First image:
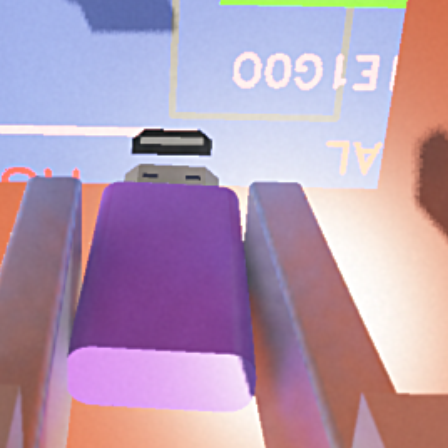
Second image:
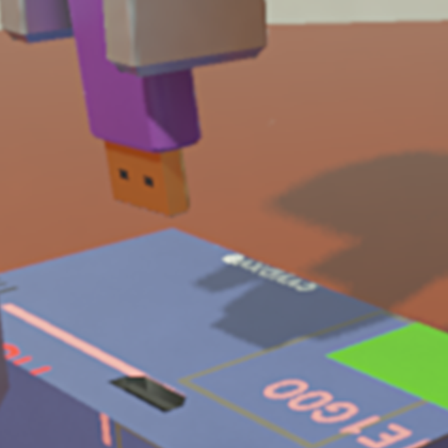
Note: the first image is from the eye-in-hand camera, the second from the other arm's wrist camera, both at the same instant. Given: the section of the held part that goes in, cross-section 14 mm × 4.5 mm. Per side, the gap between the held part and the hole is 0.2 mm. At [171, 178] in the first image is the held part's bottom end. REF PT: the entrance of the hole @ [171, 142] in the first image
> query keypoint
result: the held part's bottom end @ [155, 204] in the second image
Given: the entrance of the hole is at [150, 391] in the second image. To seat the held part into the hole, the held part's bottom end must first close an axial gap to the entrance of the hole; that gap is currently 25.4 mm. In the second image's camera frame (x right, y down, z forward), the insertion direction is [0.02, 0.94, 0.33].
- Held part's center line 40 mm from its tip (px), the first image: [162, 338]
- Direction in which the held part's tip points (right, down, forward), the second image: [0.08, 0.94, 0.33]
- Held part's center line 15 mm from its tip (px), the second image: [138, 93]
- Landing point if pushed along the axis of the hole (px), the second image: [171, 381]
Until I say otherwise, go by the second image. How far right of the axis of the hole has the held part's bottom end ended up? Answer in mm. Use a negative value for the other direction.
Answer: 2.9
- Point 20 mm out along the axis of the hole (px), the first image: [174, 187]
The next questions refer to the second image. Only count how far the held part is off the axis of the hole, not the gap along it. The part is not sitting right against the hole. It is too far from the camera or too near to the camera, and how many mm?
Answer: Too far from the camera, by 2.6 mm.
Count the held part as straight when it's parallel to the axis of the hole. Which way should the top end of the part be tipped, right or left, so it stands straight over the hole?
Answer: It should be tipped right.
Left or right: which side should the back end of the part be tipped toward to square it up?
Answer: Right
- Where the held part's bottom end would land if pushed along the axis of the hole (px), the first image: [168, 122]
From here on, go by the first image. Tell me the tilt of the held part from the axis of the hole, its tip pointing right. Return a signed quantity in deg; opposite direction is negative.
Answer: 3
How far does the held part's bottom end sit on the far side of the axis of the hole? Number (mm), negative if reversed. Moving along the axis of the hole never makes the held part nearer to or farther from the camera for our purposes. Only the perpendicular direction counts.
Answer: -3.9
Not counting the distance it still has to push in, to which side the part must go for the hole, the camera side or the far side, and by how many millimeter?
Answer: To the far side, 3.9 mm.
